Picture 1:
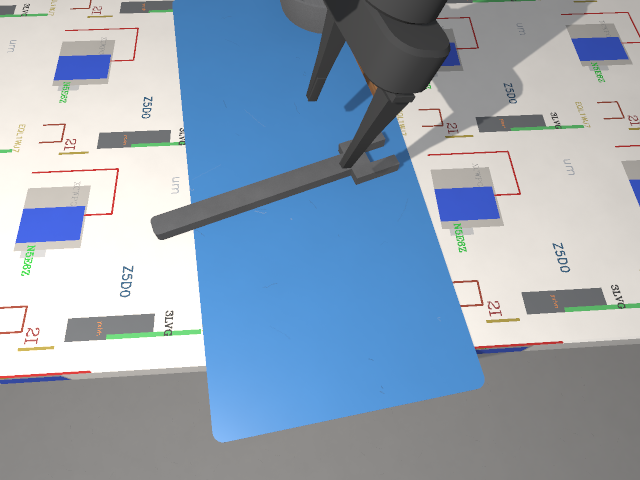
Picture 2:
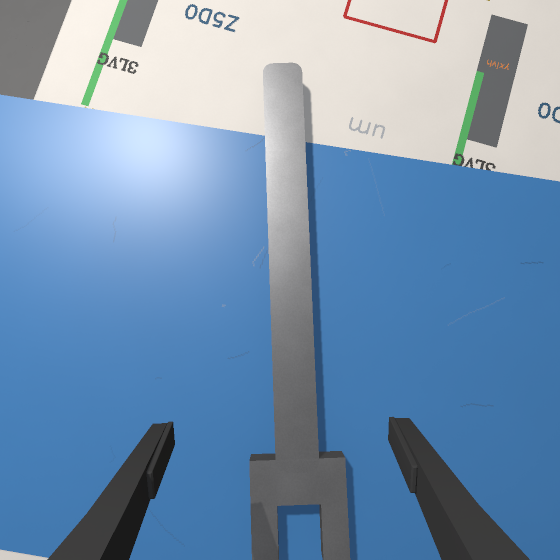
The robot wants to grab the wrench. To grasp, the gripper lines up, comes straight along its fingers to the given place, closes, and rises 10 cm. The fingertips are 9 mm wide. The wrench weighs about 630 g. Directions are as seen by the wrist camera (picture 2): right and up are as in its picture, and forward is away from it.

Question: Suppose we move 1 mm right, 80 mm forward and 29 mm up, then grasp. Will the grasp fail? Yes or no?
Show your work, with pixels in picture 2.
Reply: Open fingertips: [212, 324] and [353, 321]
Their height above the table: 6 mm
Way in: clear.
The fingers overlap it by 8 mm from their tips.
Width at the pads: 21 mm
Once gripped, the pads press on it head-on.
Weight: about 630 g
Center of mass: [291, 322]
The pads can hold that.
Answer: No
